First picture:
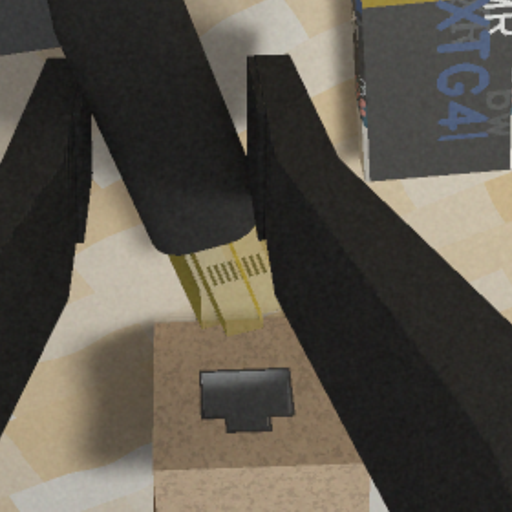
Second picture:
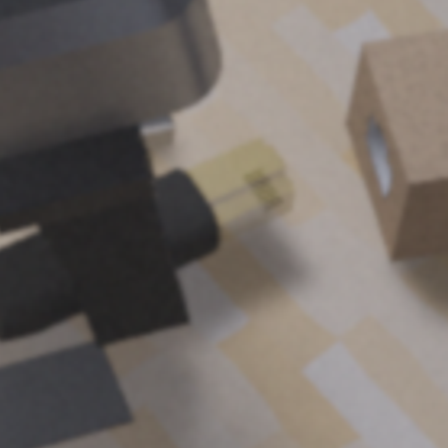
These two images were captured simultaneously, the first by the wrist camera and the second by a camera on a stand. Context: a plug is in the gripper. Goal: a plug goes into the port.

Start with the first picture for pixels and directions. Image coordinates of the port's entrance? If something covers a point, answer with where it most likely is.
(246, 393)

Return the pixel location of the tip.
(243, 300)

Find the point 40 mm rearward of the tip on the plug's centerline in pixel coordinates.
(140, 64)

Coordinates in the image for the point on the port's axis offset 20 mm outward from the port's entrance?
(242, 287)

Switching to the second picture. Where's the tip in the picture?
(277, 173)

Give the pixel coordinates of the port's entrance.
(378, 156)

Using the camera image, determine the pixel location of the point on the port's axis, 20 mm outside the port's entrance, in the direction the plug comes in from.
(262, 174)

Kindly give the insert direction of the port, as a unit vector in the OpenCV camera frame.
[0.97, -0.14, 0.18]

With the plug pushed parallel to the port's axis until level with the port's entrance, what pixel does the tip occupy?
(378, 157)

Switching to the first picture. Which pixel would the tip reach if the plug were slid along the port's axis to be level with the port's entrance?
(246, 391)

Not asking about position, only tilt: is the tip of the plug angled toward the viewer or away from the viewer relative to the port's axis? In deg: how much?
Toward, 1°

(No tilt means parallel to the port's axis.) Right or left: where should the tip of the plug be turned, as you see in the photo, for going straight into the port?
left

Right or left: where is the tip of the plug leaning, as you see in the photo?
right

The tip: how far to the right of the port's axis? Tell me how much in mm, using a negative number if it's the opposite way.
0.0

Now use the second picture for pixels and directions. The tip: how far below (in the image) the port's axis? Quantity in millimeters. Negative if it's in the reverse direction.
0.1
